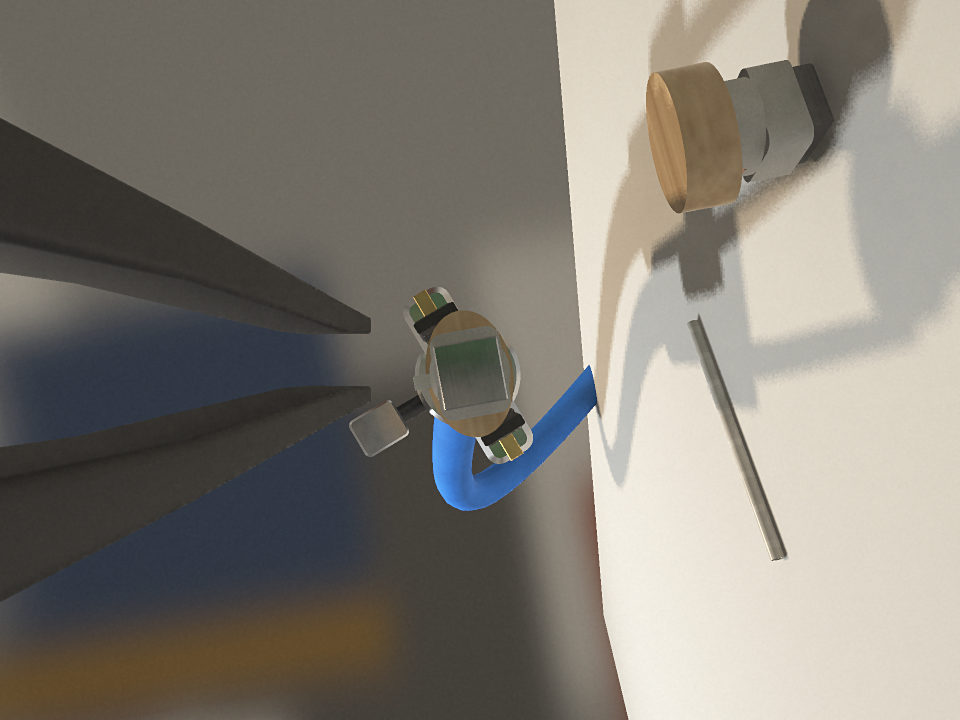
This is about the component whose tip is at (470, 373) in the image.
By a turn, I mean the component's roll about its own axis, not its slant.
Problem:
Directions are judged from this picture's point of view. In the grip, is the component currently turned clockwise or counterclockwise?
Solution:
clockwise
